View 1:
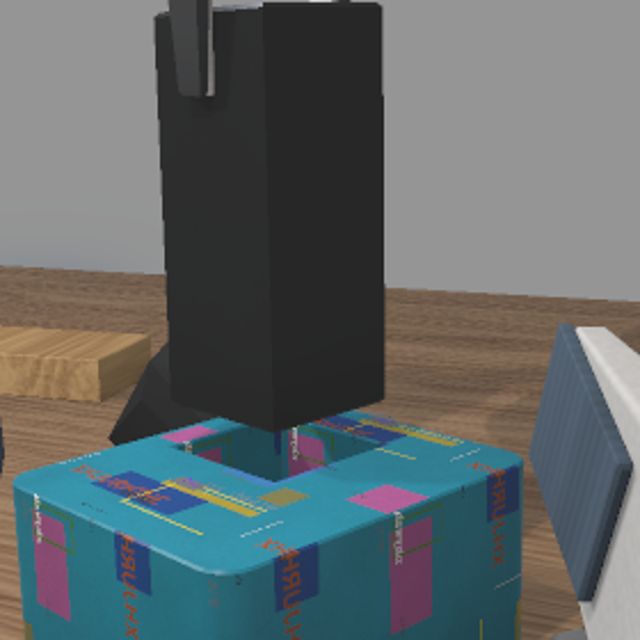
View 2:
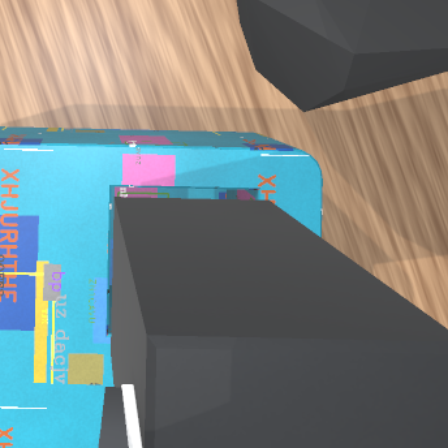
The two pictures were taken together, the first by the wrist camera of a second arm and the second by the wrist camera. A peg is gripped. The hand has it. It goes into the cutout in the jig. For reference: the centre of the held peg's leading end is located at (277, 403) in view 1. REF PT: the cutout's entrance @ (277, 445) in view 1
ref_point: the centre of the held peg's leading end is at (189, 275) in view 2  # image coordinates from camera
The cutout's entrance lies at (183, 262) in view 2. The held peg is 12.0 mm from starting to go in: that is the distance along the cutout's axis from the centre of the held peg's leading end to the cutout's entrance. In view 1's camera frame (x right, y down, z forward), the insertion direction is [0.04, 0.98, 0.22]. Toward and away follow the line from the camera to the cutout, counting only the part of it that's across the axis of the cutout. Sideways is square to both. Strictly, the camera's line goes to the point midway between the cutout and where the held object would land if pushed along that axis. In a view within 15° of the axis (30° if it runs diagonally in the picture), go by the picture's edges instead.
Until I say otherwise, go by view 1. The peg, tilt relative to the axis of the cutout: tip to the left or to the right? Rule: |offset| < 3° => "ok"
ok
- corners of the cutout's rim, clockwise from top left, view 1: (171, 446), (280, 414), (386, 444), (274, 481)
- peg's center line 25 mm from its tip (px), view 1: (274, 314)
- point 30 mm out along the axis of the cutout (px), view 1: (274, 340)
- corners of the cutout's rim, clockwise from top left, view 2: (111, 186), (258, 190), (255, 338), (108, 335)
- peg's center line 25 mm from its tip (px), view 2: (204, 304)
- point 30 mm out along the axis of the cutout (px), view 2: (199, 294)
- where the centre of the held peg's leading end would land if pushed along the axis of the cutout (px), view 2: (183, 263)
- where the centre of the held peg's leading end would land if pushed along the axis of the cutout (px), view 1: (278, 445)
